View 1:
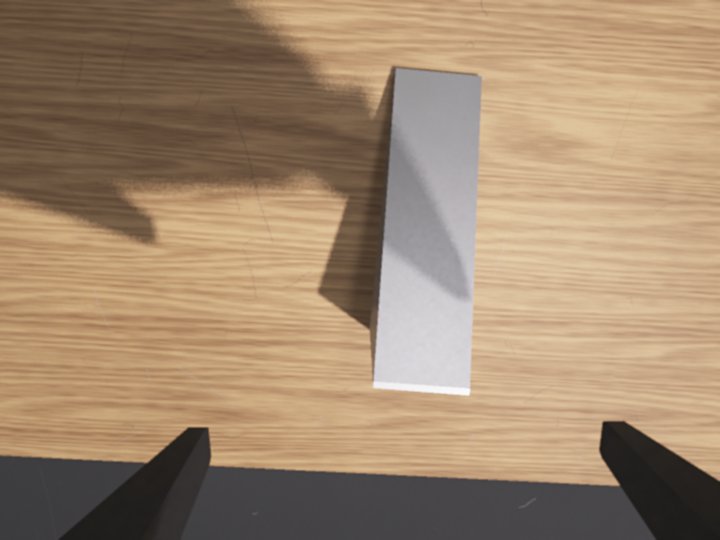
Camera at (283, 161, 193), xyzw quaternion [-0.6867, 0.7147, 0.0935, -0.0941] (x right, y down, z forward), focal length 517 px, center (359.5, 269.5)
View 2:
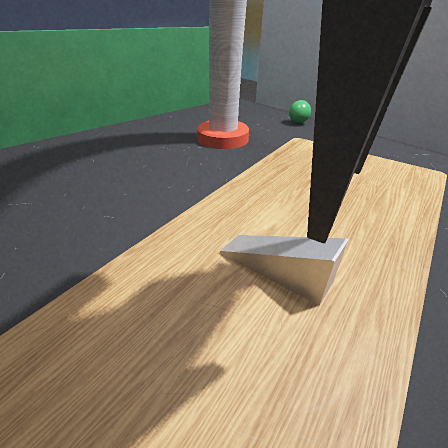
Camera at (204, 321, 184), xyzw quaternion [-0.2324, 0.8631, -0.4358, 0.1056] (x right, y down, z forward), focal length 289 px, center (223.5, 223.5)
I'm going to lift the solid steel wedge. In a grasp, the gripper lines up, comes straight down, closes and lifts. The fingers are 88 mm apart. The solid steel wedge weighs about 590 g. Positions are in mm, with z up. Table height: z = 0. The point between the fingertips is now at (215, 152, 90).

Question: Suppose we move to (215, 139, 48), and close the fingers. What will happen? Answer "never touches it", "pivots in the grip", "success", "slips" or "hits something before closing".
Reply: never touches it
